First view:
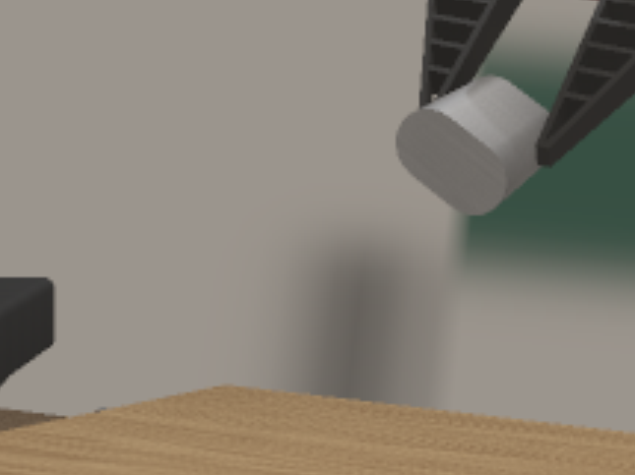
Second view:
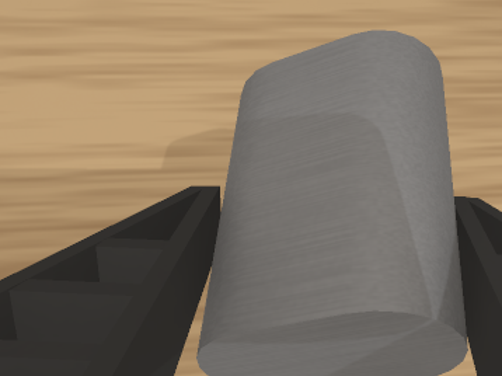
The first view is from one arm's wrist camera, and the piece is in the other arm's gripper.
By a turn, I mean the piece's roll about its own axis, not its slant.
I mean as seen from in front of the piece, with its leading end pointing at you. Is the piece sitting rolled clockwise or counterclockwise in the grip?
clockwise
